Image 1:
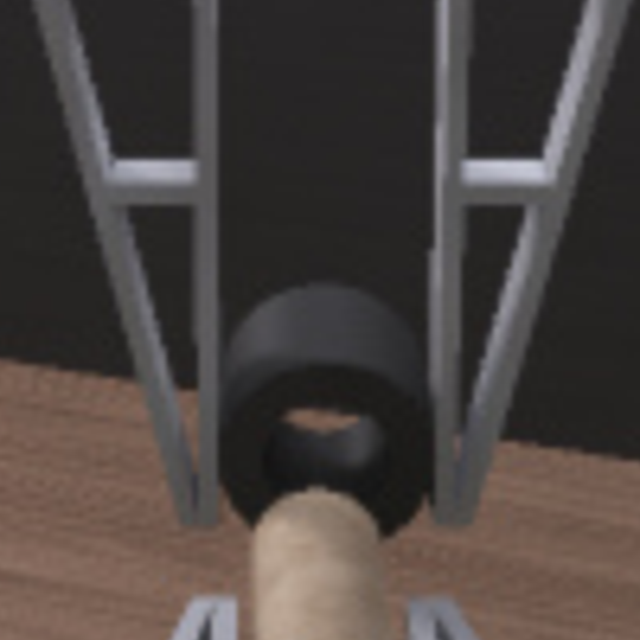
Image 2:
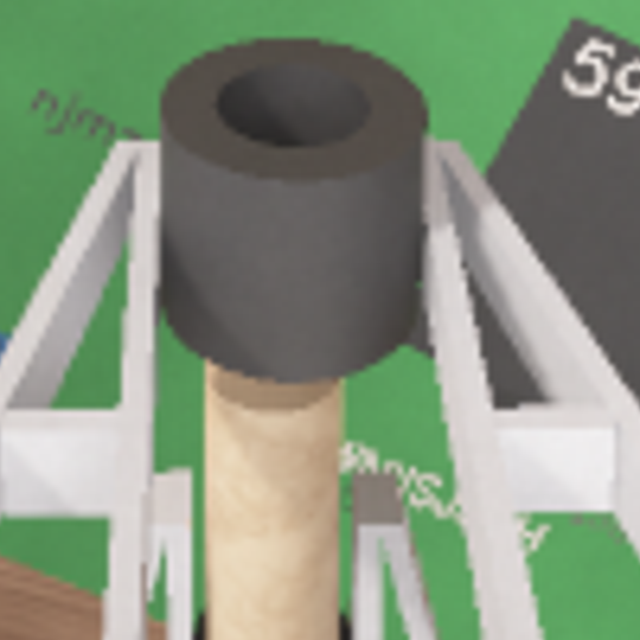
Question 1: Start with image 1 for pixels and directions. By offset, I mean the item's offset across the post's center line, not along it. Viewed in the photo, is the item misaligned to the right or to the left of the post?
Right
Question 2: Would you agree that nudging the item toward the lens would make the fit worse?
Yes
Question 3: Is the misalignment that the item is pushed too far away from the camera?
No
